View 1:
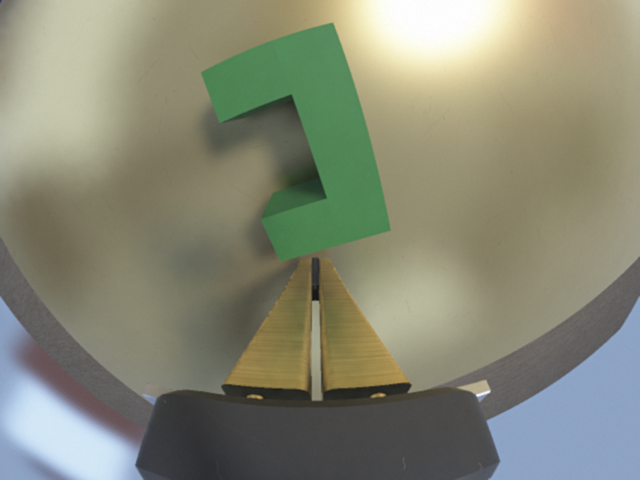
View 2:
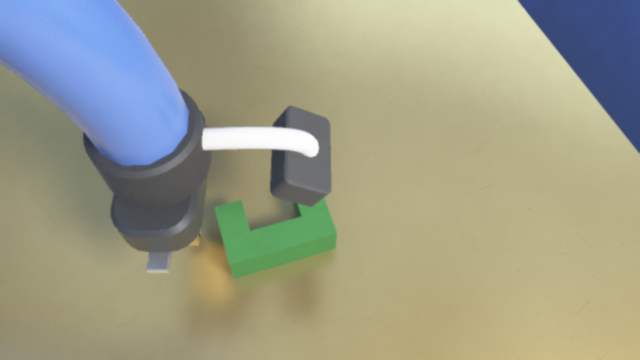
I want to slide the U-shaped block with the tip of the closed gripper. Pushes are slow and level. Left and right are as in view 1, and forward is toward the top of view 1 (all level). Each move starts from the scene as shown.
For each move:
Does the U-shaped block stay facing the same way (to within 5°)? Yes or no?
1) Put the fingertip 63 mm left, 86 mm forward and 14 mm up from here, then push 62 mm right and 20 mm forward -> No
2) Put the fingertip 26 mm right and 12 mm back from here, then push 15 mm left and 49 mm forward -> Yes
